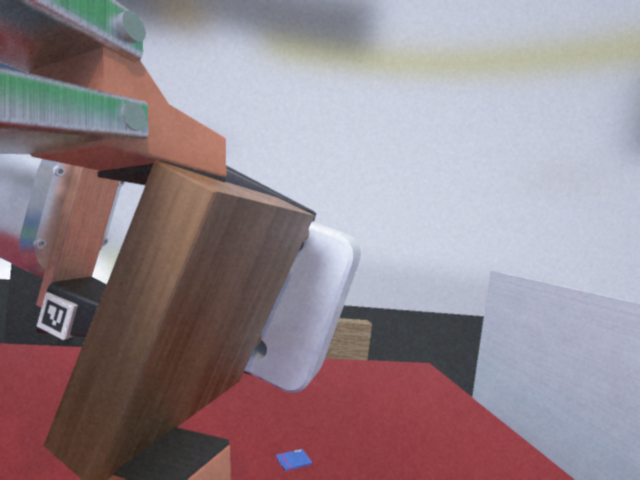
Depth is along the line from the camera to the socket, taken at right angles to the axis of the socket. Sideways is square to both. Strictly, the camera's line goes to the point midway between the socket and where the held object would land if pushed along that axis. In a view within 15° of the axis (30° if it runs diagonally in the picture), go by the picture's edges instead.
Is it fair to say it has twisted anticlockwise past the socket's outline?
No
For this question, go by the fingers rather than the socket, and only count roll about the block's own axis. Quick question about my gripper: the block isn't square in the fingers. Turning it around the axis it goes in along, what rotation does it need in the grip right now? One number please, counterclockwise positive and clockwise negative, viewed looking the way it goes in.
26.7°
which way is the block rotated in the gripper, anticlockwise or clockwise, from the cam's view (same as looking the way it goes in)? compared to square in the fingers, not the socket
clockwise
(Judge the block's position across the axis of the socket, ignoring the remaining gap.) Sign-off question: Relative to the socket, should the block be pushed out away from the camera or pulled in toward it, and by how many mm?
Out away from the camera, 2.9 mm
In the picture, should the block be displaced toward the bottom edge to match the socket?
Yes
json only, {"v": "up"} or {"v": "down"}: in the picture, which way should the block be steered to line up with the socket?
{"v": "down"}
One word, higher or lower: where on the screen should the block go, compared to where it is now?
lower
